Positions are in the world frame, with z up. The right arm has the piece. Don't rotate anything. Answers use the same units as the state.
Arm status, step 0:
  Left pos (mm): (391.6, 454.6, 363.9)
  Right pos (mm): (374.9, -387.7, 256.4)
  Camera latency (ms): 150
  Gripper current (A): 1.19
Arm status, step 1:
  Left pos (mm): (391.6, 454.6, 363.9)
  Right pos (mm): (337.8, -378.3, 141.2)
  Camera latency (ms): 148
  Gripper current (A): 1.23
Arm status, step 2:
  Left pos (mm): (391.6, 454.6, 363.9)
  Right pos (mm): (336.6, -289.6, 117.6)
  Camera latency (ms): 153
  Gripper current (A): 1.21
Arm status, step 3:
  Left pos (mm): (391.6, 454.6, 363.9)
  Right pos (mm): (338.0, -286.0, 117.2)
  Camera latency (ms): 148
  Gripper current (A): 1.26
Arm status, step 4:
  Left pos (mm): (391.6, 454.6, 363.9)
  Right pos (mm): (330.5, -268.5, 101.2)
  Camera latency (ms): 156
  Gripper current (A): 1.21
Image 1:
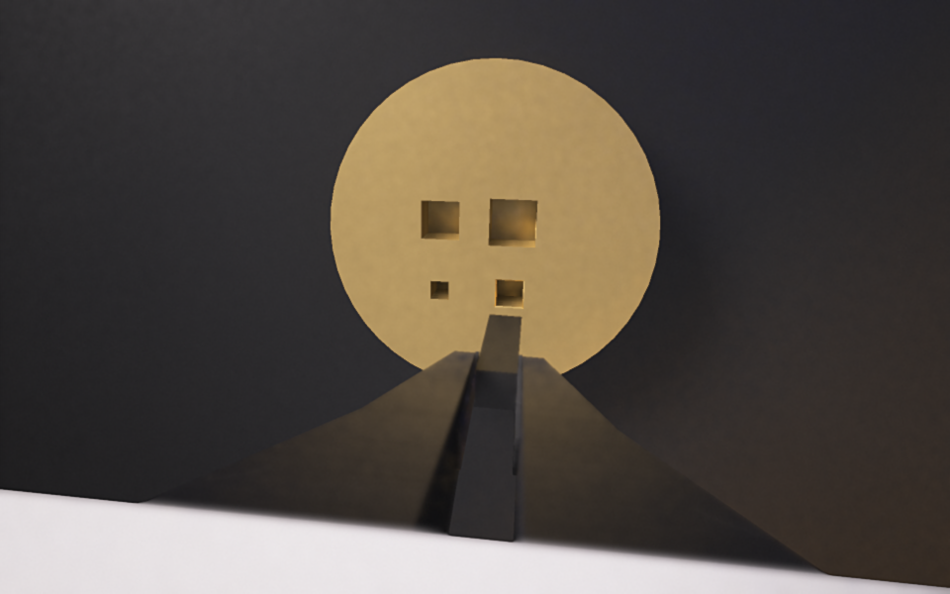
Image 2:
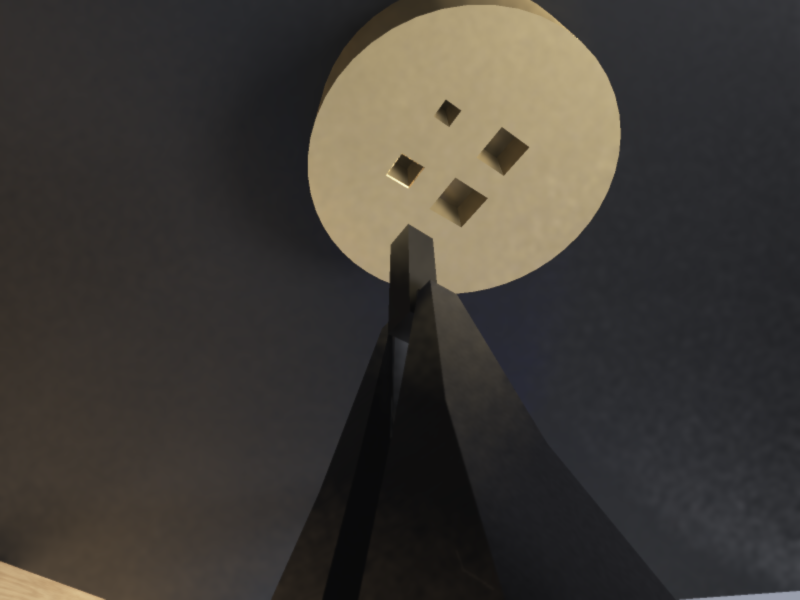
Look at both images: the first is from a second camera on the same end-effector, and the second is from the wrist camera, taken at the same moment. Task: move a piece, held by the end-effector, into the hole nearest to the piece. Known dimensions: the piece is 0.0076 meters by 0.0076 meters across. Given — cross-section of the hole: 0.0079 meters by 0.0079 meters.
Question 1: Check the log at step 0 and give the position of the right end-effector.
(374.9, -387.7, 256.4)
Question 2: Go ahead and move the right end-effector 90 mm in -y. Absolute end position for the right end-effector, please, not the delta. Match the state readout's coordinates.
(330.5, -358.5, 101.2)
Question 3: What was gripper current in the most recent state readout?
1.21 A
